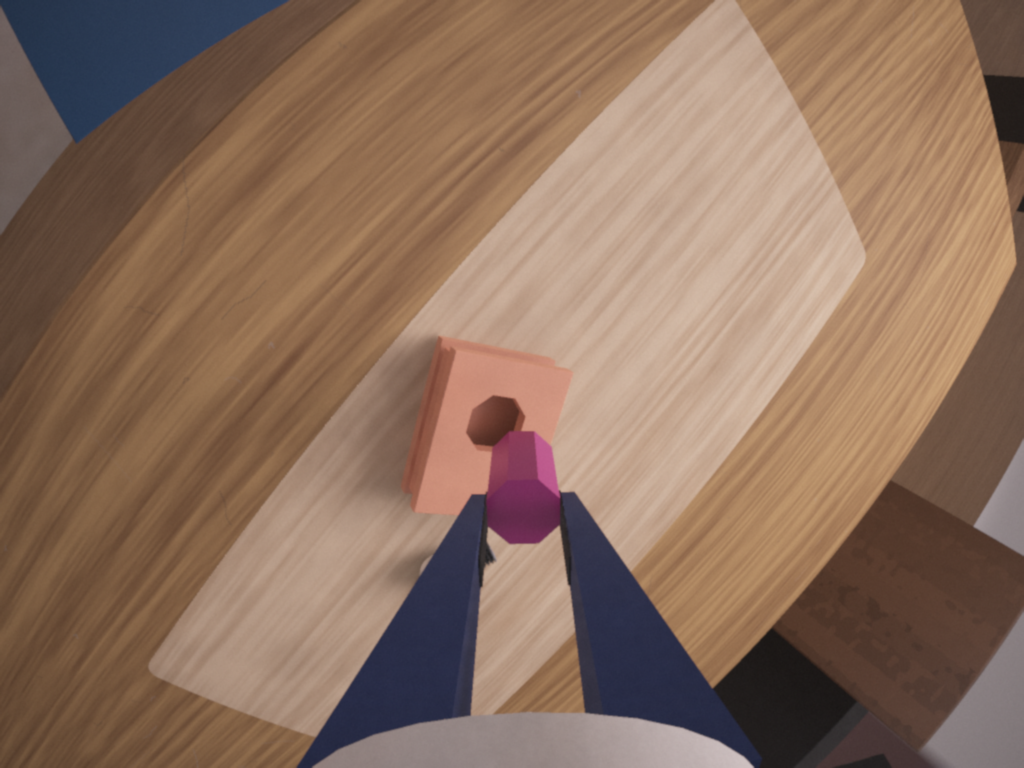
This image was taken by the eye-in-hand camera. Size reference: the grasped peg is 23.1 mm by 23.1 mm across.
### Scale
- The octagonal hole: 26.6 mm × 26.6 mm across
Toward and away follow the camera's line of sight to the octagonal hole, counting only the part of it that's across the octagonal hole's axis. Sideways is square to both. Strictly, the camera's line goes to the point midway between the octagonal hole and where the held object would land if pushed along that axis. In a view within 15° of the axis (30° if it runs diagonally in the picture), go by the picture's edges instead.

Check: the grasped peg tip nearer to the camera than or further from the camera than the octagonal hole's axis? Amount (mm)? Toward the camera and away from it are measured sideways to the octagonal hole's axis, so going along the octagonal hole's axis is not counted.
nearer, 3.0 mm

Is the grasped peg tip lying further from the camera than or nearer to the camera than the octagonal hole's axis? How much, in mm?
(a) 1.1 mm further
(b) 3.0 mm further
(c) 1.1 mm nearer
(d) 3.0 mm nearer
d

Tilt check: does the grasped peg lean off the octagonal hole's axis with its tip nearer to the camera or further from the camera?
further

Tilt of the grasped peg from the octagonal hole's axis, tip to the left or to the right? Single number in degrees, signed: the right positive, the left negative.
14

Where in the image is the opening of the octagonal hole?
(496, 424)

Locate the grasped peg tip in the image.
(522, 459)

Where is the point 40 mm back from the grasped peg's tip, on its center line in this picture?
(523, 504)

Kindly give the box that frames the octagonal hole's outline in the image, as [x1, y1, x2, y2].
[466, 395, 524, 452]

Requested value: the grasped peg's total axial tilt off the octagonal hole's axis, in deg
25°
